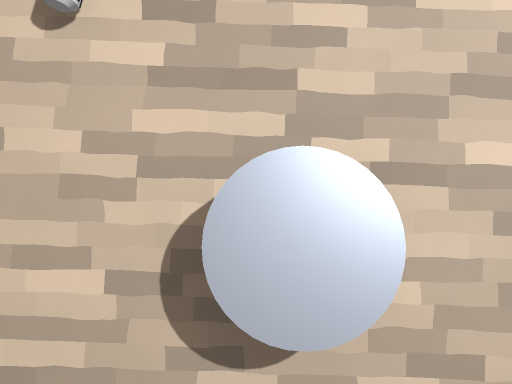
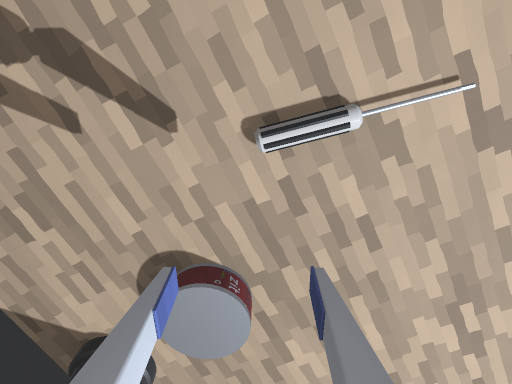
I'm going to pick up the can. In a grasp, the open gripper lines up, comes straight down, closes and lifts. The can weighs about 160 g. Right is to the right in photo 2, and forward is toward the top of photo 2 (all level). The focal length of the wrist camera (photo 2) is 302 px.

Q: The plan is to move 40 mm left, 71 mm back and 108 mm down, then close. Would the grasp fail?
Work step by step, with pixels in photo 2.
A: Open fingertips: (172, 265) and (244, 266)
Their height above the table: 10 mm
Way in: clear.
The fingers overlap it by 25 mm from their tips.
They meet a corner or a slope.
That's too steep for friction to hold.
Answer: Yes.

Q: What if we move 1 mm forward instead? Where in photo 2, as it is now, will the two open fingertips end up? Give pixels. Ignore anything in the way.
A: (177, 276) and (310, 277)

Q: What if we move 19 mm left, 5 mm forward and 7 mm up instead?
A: (133, 277) and (272, 277)
